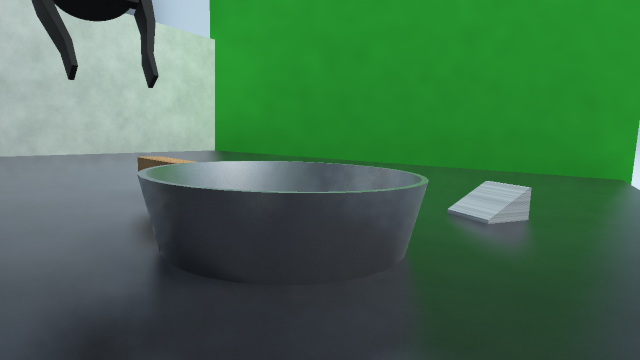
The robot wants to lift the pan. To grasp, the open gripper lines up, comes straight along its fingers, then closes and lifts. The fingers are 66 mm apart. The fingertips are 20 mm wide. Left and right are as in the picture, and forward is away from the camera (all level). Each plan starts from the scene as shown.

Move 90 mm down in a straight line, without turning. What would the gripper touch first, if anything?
Nothing

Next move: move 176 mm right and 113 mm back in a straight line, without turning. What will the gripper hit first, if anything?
Nothing

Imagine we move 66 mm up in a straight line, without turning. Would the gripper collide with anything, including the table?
No.
